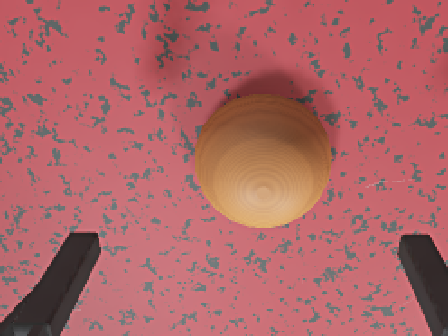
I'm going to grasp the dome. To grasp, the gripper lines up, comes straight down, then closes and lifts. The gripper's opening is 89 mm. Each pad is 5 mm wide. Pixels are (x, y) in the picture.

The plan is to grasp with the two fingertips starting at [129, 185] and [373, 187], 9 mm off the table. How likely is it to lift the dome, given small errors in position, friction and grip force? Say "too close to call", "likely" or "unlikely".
too close to call
